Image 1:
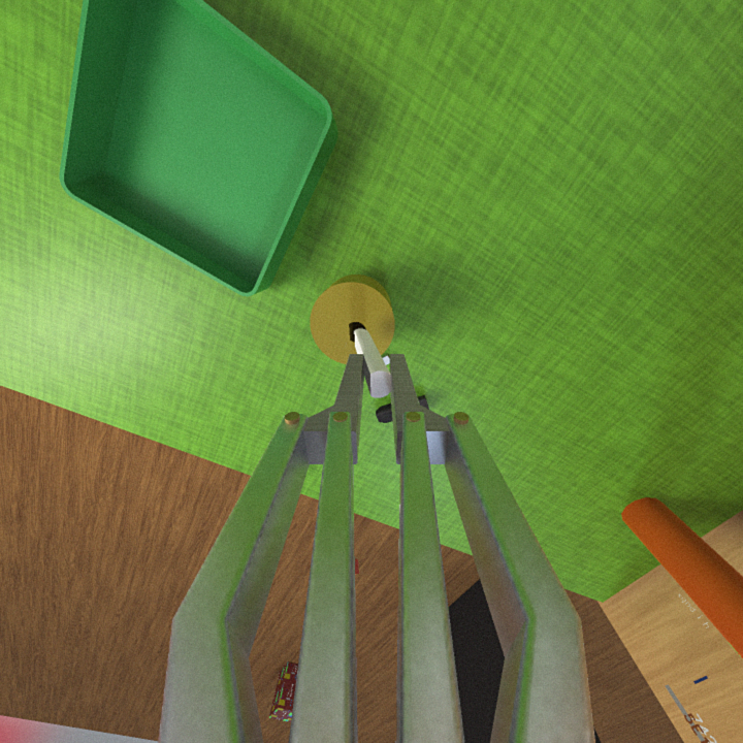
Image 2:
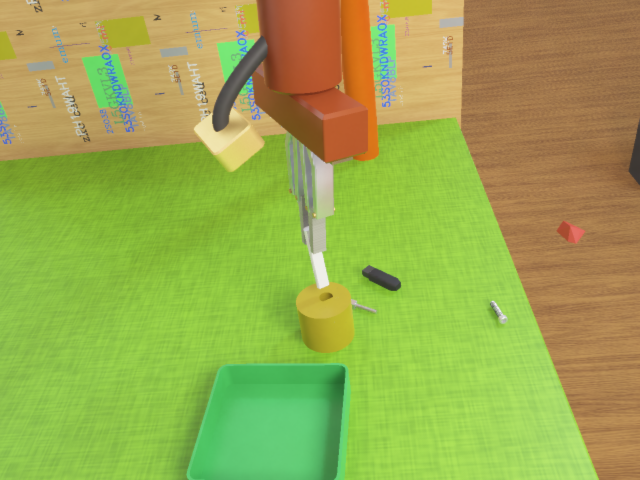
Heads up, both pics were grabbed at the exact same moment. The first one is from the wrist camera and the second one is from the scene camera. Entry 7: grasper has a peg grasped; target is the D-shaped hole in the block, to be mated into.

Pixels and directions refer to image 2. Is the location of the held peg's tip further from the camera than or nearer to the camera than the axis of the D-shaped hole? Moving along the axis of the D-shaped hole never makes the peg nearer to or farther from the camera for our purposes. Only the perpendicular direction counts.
Further
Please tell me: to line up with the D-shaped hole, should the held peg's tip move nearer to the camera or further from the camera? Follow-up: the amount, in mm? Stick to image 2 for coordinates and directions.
3.6 mm nearer
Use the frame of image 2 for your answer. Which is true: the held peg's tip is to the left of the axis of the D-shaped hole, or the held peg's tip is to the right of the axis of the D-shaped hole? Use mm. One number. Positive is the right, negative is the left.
-1.3
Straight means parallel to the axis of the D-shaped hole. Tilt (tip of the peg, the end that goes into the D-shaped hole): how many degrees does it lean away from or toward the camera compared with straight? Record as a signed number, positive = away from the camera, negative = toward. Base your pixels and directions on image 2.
-9.0°
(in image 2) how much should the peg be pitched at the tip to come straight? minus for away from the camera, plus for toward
-9.0°
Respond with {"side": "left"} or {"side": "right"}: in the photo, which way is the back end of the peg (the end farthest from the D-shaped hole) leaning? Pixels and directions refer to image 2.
{"side": "left"}
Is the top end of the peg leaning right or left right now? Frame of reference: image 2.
Left
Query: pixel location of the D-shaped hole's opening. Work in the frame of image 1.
(355, 332)
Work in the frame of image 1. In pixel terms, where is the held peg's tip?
(360, 338)
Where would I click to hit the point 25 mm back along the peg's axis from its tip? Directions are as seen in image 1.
(365, 351)
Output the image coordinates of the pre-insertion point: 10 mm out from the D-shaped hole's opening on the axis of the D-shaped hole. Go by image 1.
(354, 336)
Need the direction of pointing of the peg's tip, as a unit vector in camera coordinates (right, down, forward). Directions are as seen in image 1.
[-0.17, -0.40, 0.90]
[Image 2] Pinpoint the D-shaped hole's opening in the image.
(325, 296)
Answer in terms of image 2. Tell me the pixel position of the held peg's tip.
(323, 285)
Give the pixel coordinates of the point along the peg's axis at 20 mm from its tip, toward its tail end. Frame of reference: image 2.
(319, 268)
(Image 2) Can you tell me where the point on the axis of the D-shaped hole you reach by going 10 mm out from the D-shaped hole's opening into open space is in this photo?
(324, 289)
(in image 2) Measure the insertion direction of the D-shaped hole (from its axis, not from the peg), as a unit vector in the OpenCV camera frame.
[0.11, 0.81, 0.58]
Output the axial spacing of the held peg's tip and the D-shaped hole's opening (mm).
13.0
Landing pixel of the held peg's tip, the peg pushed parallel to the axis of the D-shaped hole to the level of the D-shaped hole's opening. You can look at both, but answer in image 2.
(324, 294)
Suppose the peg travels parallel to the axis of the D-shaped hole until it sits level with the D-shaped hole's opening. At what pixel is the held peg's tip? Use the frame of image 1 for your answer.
(361, 332)
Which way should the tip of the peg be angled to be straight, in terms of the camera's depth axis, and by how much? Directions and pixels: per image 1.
Toward the camera, 2.8°
